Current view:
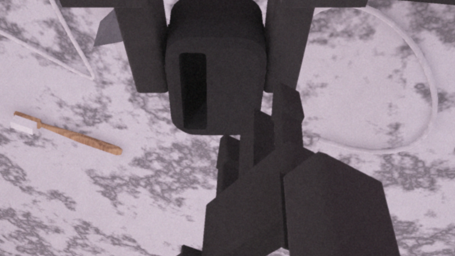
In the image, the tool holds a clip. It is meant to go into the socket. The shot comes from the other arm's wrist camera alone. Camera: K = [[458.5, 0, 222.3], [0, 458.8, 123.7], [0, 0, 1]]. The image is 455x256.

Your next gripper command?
Tilt the clip's back end 3° right, pivoting on its leading end. Twist it 32° counterclockwise, as seen from its back end. Move the clip 18 mm left and 6 mm away from the camera. Then slide it straight in.
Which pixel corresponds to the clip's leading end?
(257, 117)
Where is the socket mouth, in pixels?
(194, 94)
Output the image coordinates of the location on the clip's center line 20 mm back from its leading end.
(256, 177)
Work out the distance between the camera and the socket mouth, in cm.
14.2 cm
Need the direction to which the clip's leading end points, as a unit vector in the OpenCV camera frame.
[0.06, -0.76, 0.65]
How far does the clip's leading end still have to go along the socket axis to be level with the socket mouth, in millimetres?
15 mm
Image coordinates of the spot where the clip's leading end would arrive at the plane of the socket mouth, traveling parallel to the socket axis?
(254, 80)
